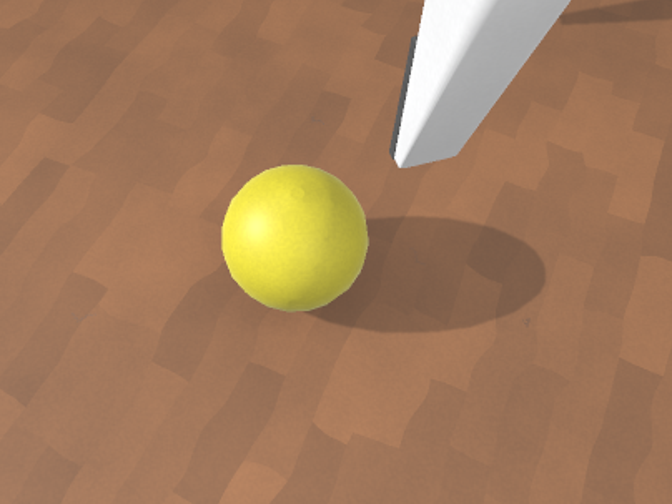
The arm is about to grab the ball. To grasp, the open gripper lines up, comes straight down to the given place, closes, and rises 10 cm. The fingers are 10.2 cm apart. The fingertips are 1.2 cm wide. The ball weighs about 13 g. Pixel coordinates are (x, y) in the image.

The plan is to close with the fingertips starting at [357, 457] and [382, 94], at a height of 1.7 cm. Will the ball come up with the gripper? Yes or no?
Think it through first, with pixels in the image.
Way in: clear.
The fingers overlap it by 1.2 cm from their tips.
They only catch its edge, so the first finger pushes it aside.
Answer: No
